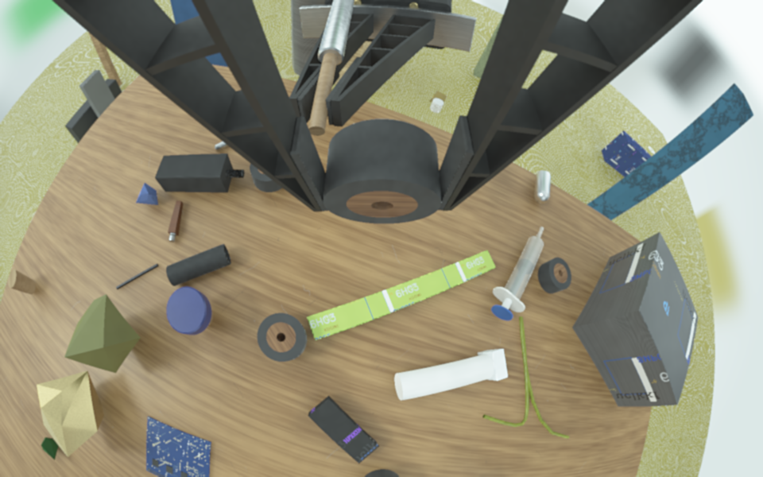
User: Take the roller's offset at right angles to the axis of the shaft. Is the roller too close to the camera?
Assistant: No.

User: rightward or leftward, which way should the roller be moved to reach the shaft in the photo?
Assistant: leftward
